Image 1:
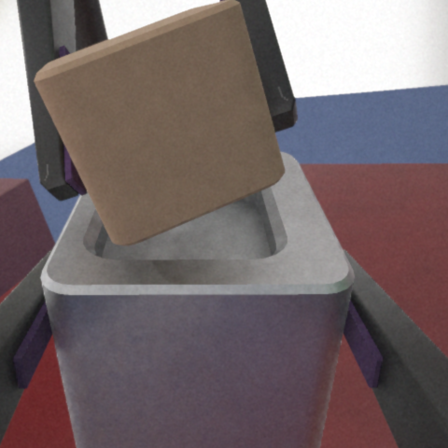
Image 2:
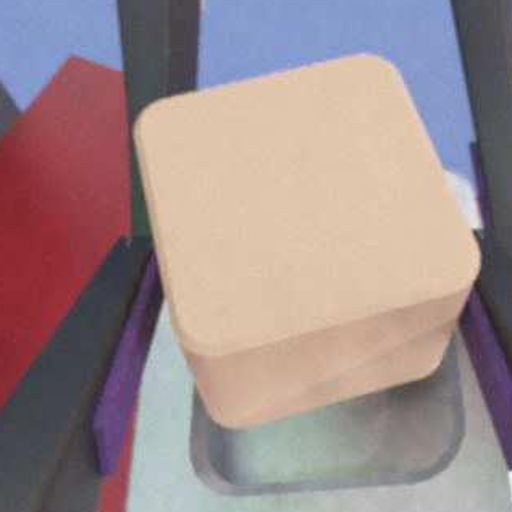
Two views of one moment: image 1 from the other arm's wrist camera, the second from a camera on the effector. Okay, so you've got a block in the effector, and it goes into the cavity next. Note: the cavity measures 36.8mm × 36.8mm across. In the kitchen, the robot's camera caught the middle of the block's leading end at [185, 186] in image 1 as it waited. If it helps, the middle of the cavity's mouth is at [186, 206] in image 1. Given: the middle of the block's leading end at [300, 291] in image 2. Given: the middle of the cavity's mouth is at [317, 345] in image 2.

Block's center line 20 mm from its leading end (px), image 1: [150, 93]
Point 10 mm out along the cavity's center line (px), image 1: [186, 165]
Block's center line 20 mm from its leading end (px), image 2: [297, 227]
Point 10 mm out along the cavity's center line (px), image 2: [295, 319]
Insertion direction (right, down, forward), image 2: [0.36, 0.56, 0.75]
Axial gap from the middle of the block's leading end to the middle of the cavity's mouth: 7.8 mm
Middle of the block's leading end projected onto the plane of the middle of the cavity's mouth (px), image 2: [316, 312]
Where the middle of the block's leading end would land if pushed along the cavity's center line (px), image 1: [186, 218]
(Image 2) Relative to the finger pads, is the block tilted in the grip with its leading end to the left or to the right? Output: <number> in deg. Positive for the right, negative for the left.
0
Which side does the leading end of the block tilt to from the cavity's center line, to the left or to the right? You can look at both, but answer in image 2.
Left
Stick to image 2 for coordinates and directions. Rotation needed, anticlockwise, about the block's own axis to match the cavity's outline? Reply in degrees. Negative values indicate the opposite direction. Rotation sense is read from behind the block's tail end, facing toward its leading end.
-15
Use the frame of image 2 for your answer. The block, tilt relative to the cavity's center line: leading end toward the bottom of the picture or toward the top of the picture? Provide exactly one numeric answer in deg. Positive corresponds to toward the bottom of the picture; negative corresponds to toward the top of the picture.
-3
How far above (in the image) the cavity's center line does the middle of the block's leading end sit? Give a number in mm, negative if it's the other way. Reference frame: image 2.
5.4
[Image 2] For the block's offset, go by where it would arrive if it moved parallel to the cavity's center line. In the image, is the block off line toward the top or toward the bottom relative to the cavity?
Toward the top
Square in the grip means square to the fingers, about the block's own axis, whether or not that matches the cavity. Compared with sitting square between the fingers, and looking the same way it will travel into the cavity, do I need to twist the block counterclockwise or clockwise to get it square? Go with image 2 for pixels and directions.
clockwise
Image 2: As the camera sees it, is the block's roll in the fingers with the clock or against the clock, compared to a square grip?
against the clock
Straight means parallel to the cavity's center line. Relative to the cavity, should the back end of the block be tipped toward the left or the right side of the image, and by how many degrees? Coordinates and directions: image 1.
Toward the right side, 18 degrees
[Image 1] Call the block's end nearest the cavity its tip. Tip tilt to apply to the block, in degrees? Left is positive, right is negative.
+18°
